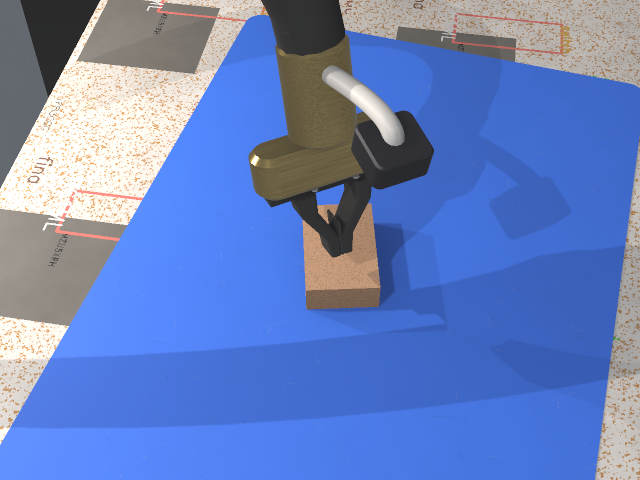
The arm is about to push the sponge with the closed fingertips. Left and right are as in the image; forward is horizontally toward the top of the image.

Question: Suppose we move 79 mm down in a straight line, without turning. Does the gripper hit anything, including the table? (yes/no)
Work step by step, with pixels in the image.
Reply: Path of the gripper's tip: (337, 247) to (336, 305)
Height above the table: 64 mm to -15 mm
After 36 mm, a finger hits the sponge at (331, 267).
Answer: yes
